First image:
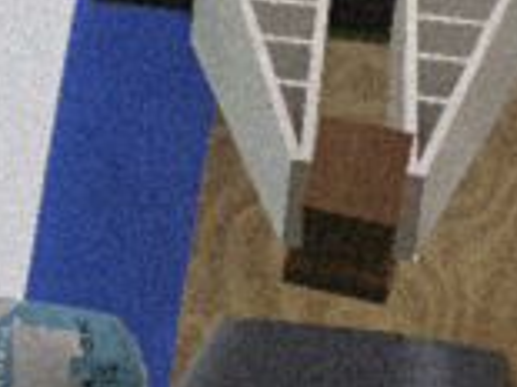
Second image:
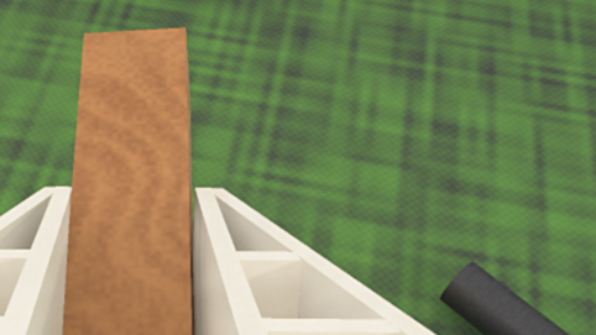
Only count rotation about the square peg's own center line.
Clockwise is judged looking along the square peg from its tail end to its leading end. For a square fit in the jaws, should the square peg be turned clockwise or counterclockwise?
clockwise
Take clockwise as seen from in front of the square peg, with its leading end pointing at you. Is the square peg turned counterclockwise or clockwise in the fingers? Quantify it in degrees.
clockwise, 6 degrees
